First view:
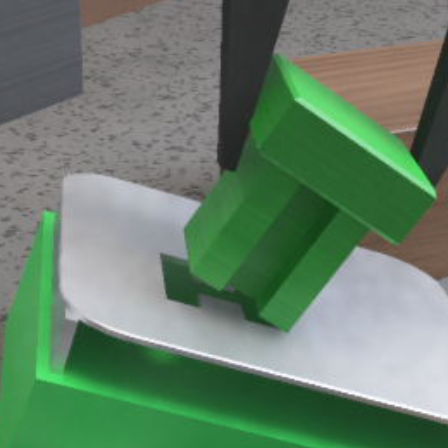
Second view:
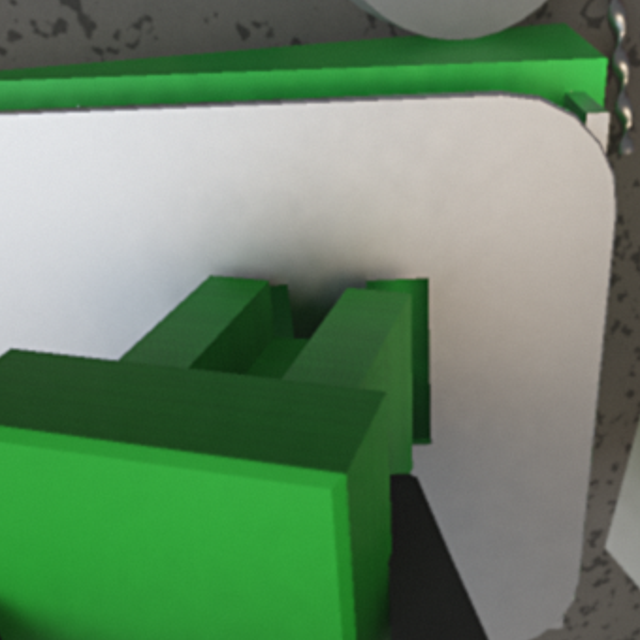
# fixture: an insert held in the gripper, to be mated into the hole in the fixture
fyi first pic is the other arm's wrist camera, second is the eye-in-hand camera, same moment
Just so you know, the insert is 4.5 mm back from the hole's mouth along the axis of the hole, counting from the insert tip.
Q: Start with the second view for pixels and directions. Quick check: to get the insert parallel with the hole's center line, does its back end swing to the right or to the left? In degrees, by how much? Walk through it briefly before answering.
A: Leading end at x=315, y=375
30 mm back along its center line: x=231, y=502
If it were straight, that would be at x=304, y=504
The difference has a component of 74.4 px to the left
At about 8.67 px/mm, that's 74.4 / 8.67 = 8.6 mm
Its back end leans asin(8.6 / 30) = 17° that way, so its leading end points to the right
Final answer: 17° right

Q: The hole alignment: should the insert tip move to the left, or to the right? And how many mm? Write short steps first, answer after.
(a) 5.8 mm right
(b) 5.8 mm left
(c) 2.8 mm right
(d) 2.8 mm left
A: Leading end at x=315, y=375, hole at x=334, y=370
Gap along the axis ≈ 4.5 mm
Pushed straight in, it lands at x=316, y=360
Its miss has a component of 18.6 px to the left
Scale that way ≈ 6.59 px/mm
Offset = 18.6 / 6.59 = 2.8 mm
Final answer: c

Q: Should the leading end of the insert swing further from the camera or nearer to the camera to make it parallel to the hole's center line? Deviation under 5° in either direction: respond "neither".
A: neither

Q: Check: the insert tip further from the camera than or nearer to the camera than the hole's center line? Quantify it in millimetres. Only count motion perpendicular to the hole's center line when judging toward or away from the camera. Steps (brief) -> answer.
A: The second view: leading end at x=315, y=375, hole at x=334, y=370
The first view: leading end at x=234, y=279, hole at x=217, y=289
Let g be the gap along the axis, d the offset away from the second view's camera, and s the offset to the right in the second view
s ≈ -2.8 mm
In the second view it looks 0.7 mm out along the axis: 0.5 g + 0.87 d + 0.02 s = 0.7
In the first view it looks 3.7 mm out along the axis: 0.93 g + 0.36 d - 0.04 s = 3.7
Solving: g = 4.5 mm, d = -1.7 mm
Final answer: 1.7 mm nearer

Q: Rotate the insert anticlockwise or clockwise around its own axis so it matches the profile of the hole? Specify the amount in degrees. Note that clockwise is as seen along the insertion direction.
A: 1° anticlockwise

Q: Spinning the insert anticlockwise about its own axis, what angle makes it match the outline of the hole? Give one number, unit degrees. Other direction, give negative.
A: 1

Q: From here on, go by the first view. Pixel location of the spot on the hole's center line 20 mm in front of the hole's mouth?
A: x=244, y=217

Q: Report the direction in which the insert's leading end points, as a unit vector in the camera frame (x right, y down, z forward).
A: [-0.56, 0.72, 0.41]

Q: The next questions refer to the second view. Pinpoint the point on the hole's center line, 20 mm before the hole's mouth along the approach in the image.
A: x=331, y=445

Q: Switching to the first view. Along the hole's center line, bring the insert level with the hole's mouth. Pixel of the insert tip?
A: x=228, y=295
